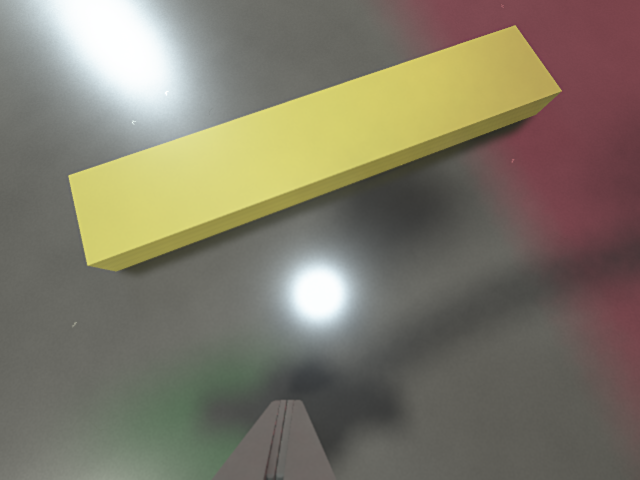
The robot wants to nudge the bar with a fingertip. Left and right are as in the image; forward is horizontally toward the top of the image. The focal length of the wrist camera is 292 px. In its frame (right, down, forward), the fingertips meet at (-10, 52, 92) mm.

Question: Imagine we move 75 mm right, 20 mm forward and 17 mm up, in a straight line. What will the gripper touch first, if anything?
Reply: Nothing
